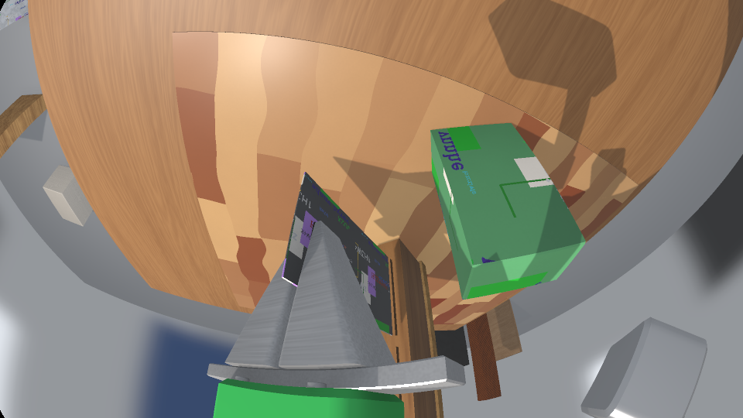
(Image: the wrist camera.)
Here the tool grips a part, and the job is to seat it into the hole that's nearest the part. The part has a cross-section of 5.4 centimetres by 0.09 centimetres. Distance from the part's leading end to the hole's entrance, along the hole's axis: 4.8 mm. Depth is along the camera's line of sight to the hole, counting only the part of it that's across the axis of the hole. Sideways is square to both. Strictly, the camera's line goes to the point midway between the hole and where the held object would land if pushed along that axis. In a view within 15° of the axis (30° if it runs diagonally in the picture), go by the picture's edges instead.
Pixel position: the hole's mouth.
[393, 294]

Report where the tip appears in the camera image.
[389, 293]

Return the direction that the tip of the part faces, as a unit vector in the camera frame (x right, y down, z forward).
[0.48, 0.57, 0.67]

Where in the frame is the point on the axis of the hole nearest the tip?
[390, 291]

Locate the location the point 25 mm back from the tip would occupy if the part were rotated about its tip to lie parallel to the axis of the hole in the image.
[370, 278]

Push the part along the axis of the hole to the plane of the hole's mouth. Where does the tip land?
[392, 296]
